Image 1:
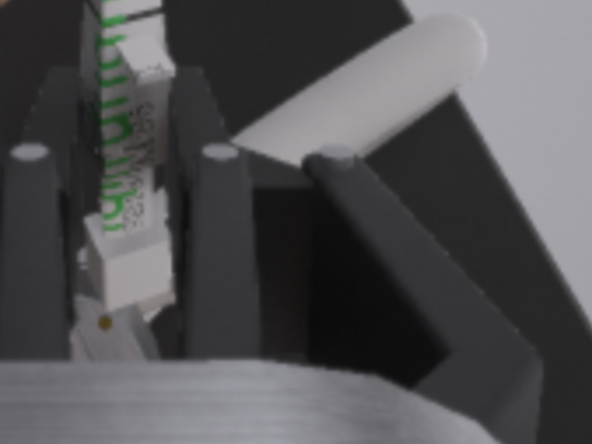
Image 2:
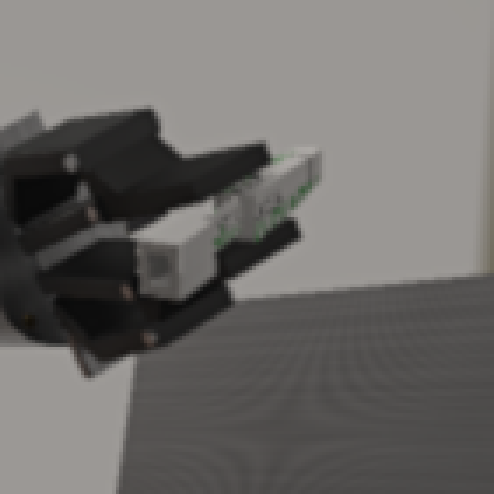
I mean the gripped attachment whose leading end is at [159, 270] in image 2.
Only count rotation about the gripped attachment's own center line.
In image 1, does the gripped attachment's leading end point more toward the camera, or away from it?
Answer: Away

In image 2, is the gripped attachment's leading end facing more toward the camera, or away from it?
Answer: Toward

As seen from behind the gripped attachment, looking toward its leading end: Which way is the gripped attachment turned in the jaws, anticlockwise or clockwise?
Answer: Anticlockwise
